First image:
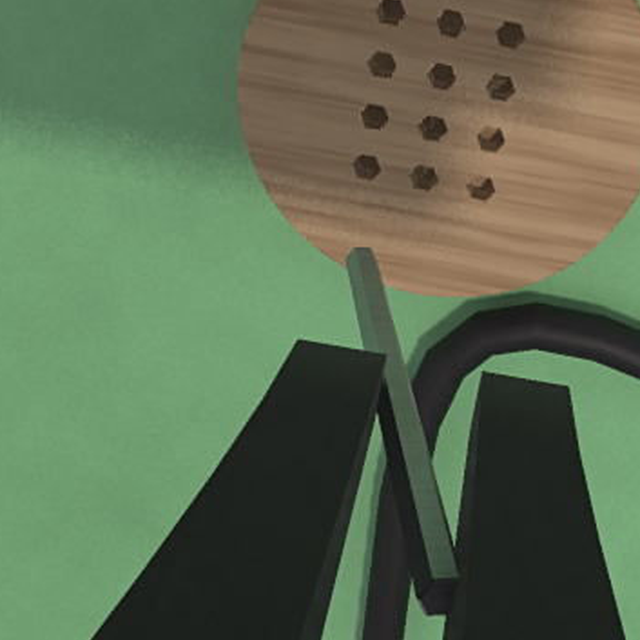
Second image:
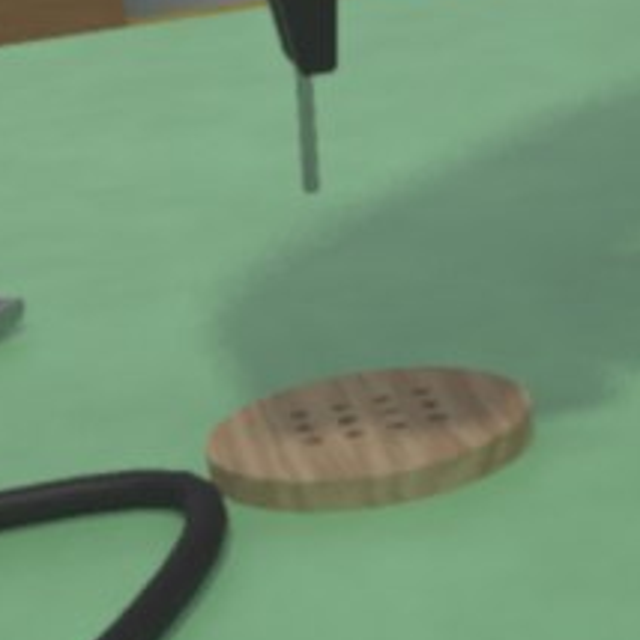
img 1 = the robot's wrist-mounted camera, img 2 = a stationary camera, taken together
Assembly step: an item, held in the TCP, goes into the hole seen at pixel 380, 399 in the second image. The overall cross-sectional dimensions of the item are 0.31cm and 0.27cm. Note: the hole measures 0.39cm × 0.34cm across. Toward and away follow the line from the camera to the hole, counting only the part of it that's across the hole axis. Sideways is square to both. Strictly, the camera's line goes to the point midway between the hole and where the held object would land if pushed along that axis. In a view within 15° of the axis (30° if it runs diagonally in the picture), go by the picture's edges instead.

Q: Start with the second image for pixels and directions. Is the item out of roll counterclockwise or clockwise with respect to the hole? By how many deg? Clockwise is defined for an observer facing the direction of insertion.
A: 0 deg
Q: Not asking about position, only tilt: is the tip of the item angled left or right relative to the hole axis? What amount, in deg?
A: 5 deg left
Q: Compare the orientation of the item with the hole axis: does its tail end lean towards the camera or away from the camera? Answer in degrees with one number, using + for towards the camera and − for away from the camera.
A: +15
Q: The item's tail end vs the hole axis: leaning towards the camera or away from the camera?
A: towards
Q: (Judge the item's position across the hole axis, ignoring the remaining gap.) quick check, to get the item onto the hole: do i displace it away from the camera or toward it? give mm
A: away from the camera, 6 mm
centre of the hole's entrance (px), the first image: (382, 65)
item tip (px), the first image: (360, 259)
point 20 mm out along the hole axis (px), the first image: (356, 113)
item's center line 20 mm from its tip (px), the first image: (387, 368)
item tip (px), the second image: (311, 190)
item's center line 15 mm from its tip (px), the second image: (306, 111)
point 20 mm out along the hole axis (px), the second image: (364, 292)
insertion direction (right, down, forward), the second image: [0.12, 0.95, 0.30]
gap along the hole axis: 41 mm
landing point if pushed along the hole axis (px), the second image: (346, 414)
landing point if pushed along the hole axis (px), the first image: (411, 122)
